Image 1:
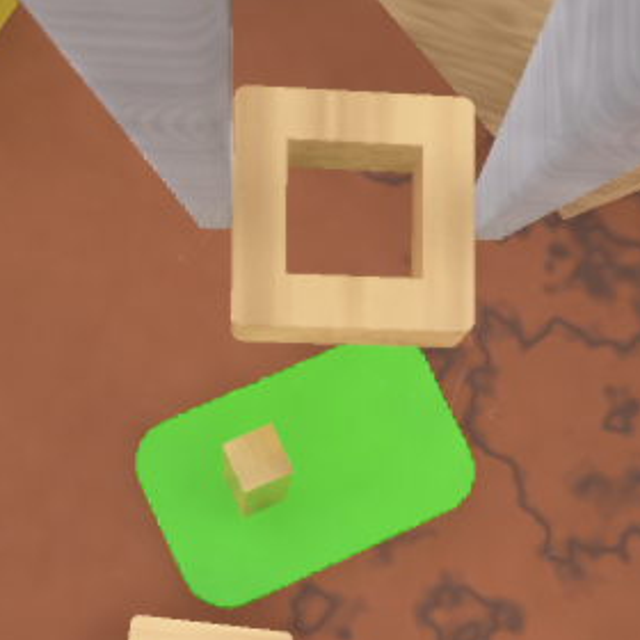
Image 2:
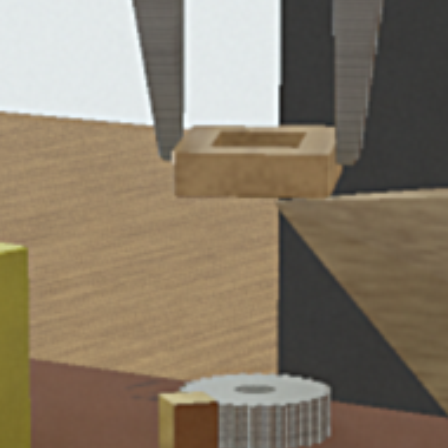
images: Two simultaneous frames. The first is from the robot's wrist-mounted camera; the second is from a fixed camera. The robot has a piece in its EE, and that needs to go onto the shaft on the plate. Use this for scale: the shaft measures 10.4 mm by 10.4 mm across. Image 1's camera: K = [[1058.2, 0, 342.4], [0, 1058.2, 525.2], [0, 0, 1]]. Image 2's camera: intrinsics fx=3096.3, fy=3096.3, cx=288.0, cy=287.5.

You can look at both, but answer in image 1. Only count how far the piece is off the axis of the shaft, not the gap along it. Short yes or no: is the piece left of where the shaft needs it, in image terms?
No

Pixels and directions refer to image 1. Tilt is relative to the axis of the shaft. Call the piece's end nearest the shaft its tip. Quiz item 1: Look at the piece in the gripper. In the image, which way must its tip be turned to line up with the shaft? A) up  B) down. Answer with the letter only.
B

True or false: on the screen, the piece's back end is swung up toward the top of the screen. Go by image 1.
False

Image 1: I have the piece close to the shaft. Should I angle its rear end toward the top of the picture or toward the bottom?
Top

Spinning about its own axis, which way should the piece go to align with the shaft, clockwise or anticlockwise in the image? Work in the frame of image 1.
It should go anticlockwise.

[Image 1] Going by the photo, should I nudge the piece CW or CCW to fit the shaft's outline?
Nudge it 25° CCW.

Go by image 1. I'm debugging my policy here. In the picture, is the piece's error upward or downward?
Upward

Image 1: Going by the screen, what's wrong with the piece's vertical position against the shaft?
It's high
